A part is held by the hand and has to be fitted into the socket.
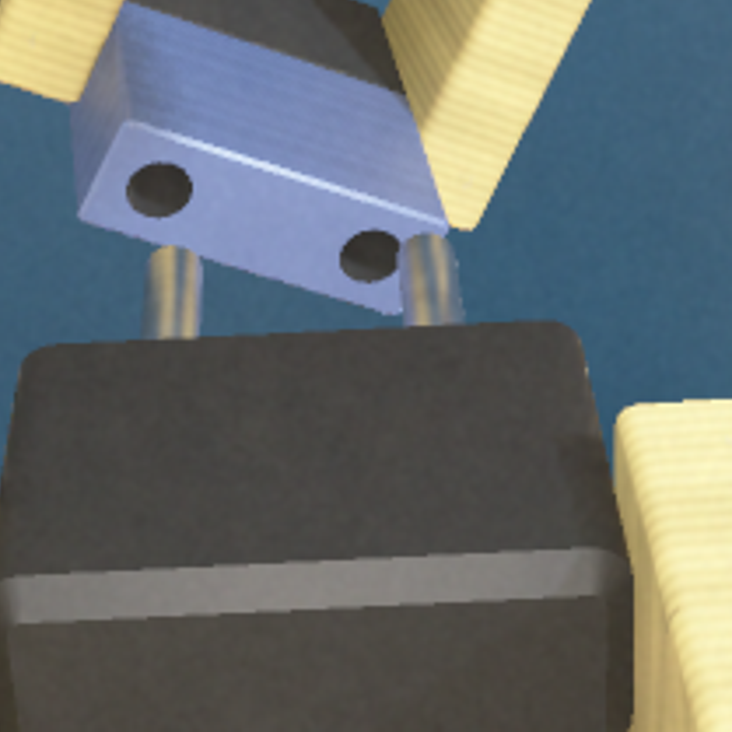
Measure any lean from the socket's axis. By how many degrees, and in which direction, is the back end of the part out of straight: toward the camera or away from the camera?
5°, toward the camera
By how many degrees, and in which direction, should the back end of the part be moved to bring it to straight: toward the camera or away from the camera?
5°, away from the camera
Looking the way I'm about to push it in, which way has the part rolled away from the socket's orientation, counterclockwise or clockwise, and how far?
Counterclockwise, 28°.
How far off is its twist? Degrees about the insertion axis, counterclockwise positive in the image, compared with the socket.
+28
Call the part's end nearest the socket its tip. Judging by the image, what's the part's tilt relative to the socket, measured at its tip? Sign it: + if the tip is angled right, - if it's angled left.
6°
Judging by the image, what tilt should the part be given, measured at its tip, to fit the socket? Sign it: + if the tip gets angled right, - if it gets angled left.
-6°
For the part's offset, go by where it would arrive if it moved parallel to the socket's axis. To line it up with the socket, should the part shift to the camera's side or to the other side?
the other side
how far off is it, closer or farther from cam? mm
closer, 4.3 mm
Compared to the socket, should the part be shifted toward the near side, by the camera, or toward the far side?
Toward the far side, 4.3 mm.
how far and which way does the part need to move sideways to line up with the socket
1.9 mm left
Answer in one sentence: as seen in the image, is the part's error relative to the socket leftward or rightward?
Its error is rightward.
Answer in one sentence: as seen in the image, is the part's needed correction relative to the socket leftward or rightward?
Its needed correction is leftward.
